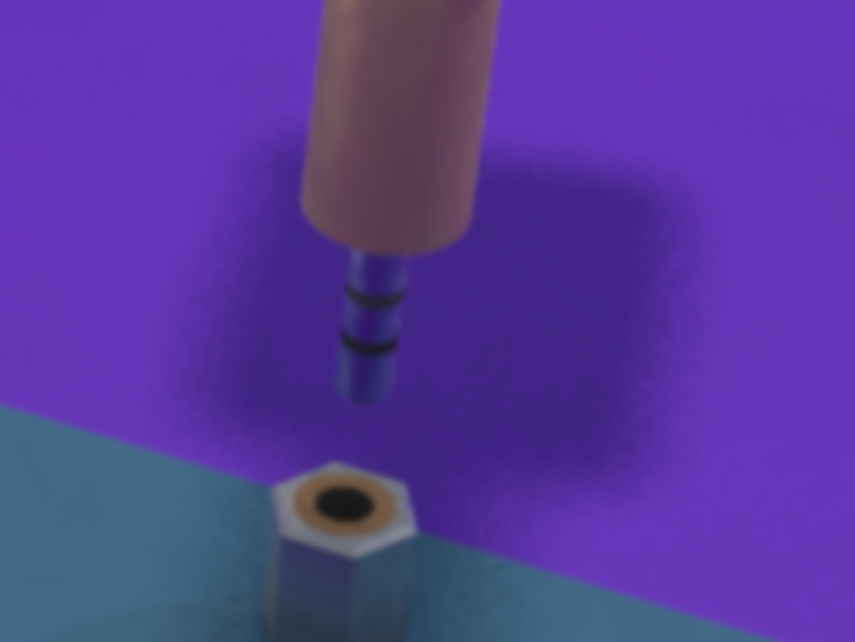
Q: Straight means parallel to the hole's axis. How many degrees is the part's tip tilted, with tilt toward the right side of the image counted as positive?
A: -2.0°
